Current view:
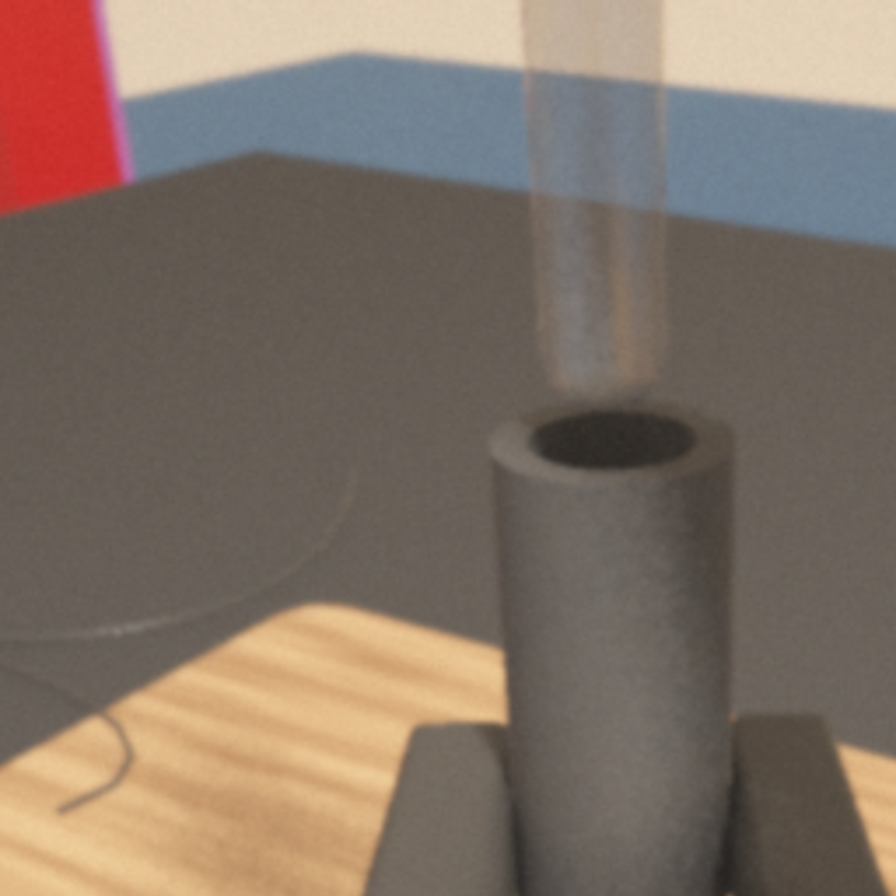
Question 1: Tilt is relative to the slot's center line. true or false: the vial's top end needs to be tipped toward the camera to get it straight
false
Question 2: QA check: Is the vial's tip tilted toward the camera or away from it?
The tip is tilted 8° away from the camera.
